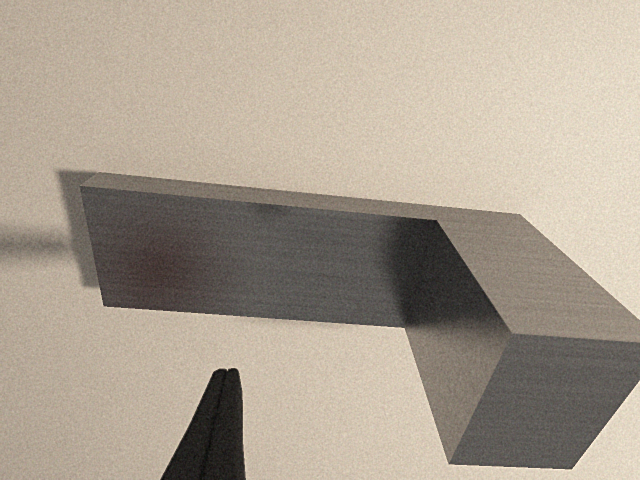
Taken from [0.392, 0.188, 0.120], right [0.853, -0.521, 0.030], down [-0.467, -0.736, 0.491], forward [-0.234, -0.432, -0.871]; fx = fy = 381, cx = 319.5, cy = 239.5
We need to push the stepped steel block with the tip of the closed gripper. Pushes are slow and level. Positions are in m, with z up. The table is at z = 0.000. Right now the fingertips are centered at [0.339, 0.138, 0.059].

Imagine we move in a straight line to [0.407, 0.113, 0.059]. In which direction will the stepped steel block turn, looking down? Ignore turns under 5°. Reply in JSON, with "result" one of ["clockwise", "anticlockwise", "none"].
{"result": "clockwise"}

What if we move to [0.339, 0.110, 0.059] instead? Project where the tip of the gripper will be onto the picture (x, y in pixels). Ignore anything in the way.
[296, 440]

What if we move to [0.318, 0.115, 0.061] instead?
[221, 464]

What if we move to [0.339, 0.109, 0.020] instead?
[301, 336]

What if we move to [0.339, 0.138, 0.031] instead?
[246, 299]

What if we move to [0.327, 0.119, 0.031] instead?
[252, 355]

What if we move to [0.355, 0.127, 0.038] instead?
[314, 317]

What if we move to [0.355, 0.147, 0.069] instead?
[258, 358]
